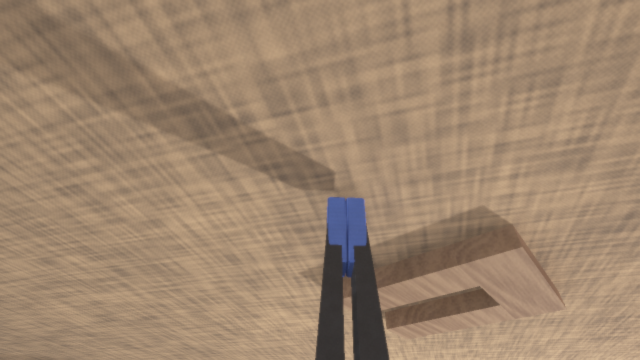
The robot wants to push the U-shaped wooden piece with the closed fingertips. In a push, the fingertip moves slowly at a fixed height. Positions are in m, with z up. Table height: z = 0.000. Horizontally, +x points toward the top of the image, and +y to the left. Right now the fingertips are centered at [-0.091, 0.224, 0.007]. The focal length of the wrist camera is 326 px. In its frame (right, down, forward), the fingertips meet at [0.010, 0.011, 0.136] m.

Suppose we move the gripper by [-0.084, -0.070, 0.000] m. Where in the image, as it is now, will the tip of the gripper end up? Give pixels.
[452, 292]

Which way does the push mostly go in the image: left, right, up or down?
right

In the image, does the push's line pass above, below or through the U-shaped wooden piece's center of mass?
Through it

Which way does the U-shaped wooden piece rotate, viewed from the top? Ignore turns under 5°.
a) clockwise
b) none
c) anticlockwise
b

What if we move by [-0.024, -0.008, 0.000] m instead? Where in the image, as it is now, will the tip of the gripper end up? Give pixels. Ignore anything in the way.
[359, 237]

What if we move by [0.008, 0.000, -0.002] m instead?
[345, 190]

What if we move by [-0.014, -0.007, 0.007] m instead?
[359, 239]
